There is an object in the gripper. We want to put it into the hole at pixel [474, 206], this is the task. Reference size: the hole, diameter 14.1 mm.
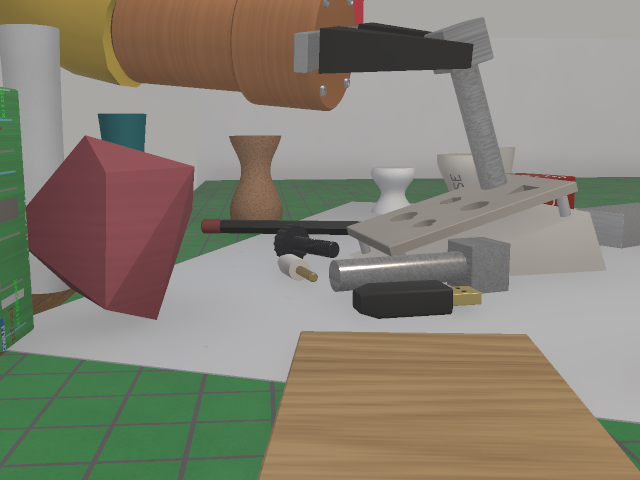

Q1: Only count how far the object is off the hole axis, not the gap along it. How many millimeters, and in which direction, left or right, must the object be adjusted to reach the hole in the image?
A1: 11.0 mm, left
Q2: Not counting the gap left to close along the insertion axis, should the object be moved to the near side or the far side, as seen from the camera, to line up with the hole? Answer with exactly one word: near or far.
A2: far
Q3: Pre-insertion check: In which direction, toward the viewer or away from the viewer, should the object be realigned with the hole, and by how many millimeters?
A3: Away from the viewer, 6.0 mm
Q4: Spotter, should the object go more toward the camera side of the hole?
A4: No
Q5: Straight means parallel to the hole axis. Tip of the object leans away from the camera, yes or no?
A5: Yes
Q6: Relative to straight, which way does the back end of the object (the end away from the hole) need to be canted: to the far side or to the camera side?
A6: Far side
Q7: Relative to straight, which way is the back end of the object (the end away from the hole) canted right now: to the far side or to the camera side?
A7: Camera side
